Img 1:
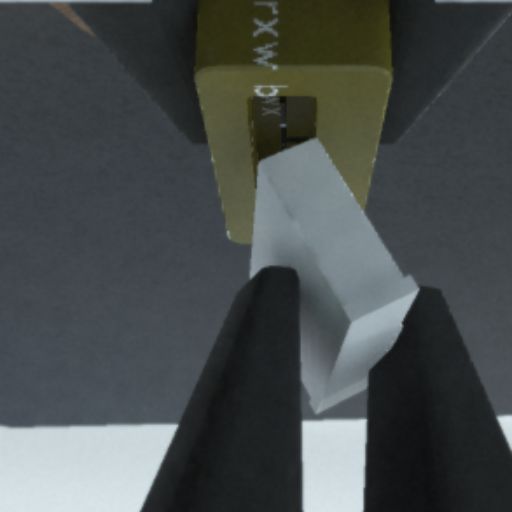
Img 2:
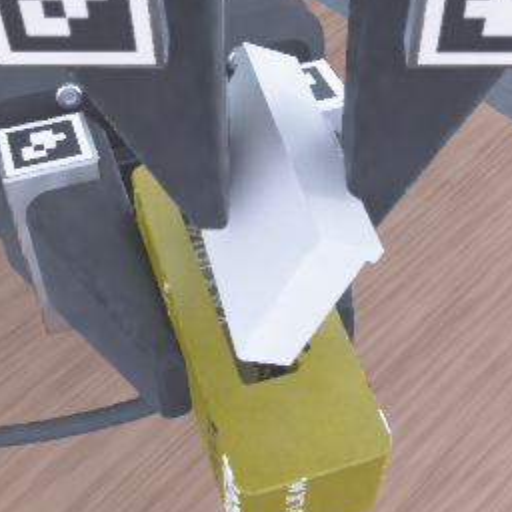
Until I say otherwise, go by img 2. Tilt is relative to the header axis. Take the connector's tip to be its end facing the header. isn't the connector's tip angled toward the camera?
yes
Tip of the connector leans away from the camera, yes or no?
No
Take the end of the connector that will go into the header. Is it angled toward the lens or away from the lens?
Toward the lens
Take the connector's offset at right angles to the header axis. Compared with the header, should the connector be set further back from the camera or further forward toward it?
Further back
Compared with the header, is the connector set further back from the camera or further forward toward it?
Further forward
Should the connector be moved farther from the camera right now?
Yes
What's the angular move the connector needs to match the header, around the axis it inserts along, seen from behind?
6 degrees counterclockwise
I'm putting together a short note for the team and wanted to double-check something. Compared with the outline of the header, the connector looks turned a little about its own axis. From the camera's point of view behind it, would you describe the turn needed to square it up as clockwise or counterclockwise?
Counterclockwise
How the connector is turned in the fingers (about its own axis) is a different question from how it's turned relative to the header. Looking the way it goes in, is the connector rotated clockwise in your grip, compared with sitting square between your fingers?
No
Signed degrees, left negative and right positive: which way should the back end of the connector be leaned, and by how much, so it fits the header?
-25°
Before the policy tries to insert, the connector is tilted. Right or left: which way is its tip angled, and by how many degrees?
Left, 25 degrees
